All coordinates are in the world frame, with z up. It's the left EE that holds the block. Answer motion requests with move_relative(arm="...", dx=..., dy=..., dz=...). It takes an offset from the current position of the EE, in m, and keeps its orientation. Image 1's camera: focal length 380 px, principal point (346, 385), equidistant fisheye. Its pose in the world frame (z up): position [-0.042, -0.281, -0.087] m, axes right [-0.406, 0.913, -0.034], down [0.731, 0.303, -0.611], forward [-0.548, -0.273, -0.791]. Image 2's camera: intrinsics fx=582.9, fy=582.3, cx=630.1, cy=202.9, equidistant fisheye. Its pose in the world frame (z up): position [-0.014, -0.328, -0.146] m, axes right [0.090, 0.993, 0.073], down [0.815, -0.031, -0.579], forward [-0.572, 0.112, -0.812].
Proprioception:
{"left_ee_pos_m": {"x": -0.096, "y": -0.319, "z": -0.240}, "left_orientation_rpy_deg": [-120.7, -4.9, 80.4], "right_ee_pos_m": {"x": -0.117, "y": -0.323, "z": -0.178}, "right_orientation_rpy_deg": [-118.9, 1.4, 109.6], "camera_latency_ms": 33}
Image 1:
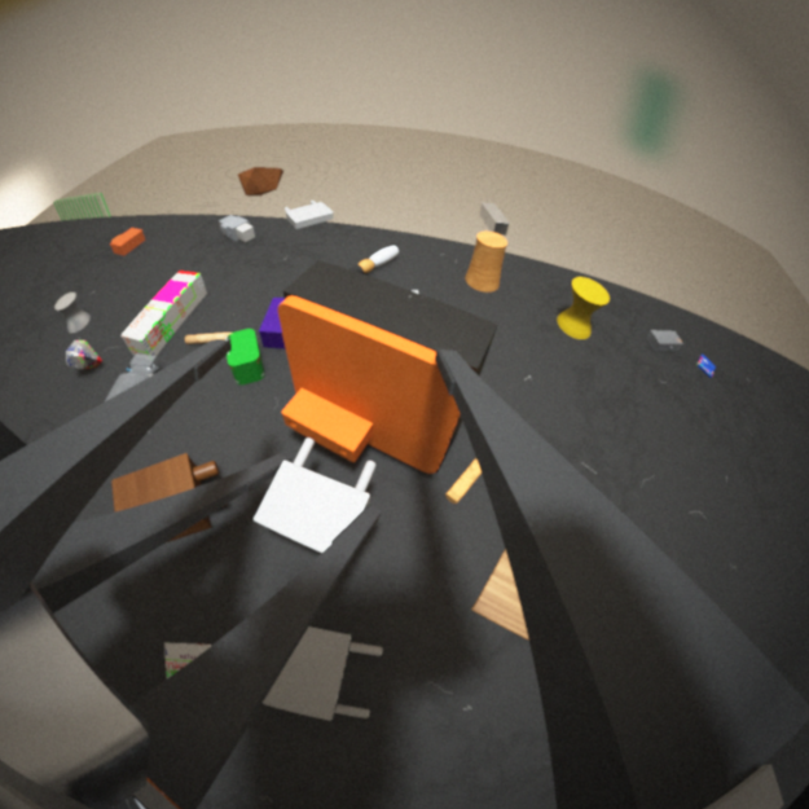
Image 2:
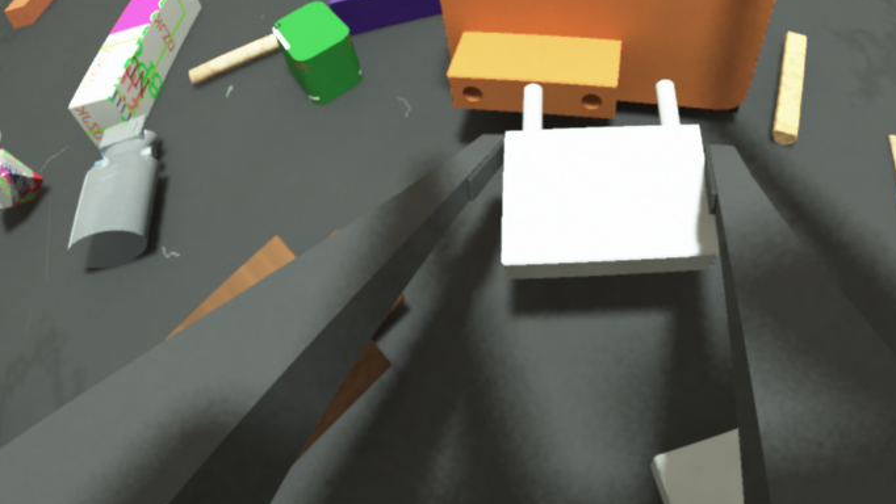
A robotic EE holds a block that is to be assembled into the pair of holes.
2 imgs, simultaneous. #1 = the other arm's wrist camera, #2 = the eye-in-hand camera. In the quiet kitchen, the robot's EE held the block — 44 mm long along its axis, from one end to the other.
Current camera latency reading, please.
33 ms
